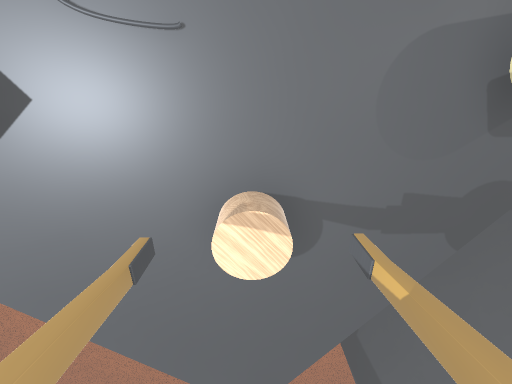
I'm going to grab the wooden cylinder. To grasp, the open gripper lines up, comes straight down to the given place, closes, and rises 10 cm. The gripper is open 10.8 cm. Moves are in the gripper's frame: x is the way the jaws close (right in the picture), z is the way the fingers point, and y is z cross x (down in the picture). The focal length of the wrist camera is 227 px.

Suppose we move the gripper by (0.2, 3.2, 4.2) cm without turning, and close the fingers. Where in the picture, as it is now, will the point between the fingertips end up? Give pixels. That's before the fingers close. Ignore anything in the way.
(255, 247)

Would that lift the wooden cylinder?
No

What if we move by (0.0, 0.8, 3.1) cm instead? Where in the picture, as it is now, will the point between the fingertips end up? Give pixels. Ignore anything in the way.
(252, 228)

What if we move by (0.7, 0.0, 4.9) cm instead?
(261, 206)
